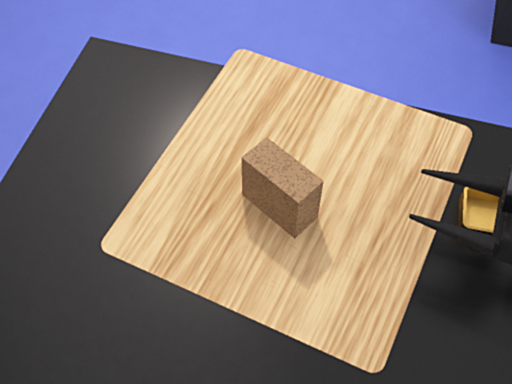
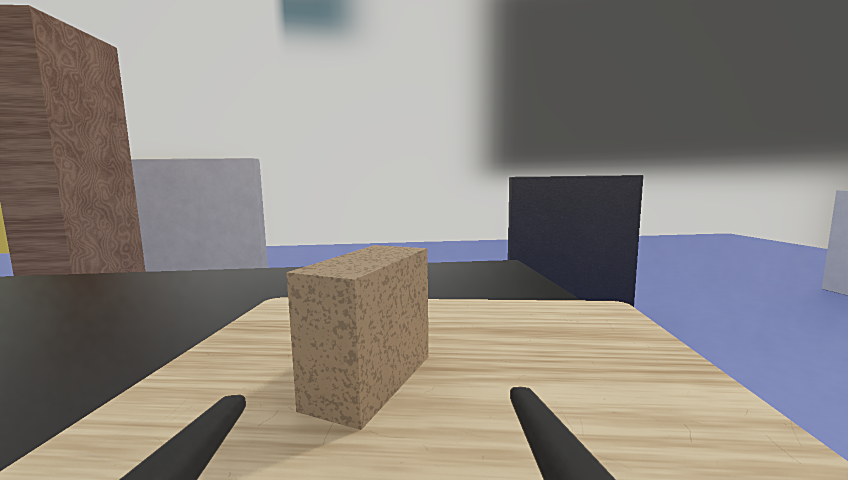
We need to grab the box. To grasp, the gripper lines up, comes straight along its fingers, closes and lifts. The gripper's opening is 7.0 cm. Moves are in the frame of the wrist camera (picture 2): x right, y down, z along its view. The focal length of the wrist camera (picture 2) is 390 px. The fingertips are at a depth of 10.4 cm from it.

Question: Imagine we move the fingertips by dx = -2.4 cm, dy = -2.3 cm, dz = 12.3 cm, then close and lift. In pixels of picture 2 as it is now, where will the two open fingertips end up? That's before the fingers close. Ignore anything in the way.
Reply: [301, 274] and [422, 272]

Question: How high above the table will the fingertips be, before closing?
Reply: 9.5 cm

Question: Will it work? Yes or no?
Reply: No

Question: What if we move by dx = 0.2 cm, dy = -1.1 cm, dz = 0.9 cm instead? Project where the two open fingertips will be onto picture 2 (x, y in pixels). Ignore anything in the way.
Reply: [268, 350] and [510, 344]

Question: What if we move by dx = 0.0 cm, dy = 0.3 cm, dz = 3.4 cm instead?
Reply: [289, 371] and [488, 365]

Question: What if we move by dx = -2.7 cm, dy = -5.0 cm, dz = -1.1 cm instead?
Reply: [111, 209] and [407, 204]

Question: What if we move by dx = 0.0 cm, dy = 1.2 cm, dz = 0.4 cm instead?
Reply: [251, 440] and [506, 432]
